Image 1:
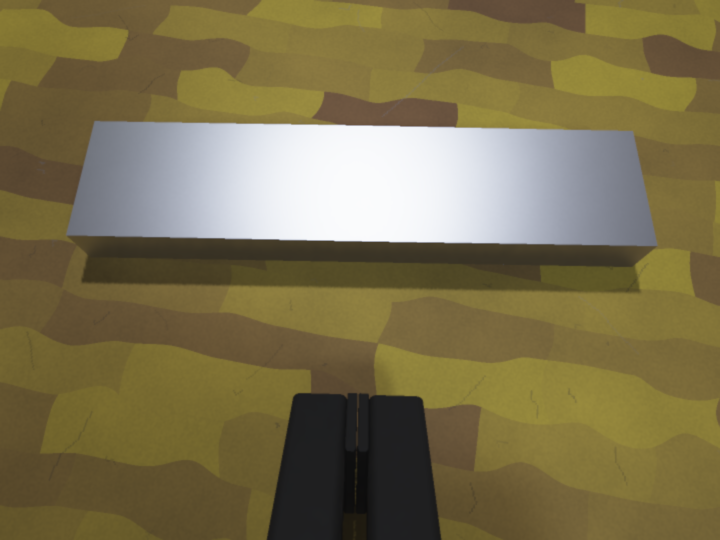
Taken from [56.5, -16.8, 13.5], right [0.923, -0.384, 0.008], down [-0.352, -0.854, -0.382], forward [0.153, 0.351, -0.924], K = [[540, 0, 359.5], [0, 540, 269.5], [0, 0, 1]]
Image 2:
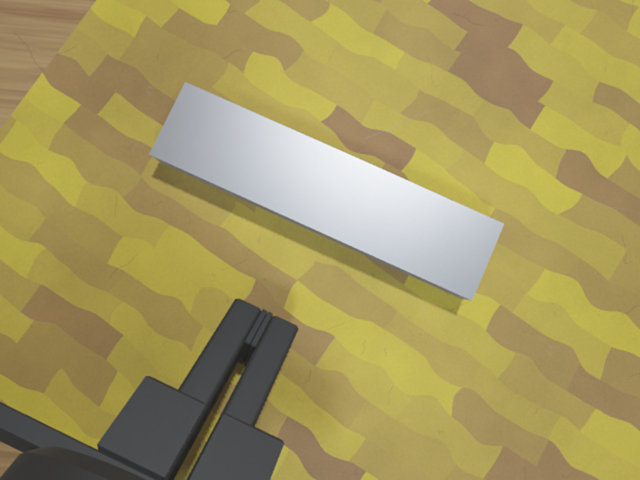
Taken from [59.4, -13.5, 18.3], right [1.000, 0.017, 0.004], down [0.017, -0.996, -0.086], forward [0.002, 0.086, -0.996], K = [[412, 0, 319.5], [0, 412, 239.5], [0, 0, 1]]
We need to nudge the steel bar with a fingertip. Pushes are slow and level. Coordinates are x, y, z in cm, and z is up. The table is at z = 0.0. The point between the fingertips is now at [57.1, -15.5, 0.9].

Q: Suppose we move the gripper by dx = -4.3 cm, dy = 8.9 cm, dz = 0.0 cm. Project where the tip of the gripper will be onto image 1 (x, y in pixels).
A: [84, 173]

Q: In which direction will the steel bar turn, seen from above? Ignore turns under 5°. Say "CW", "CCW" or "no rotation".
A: CW
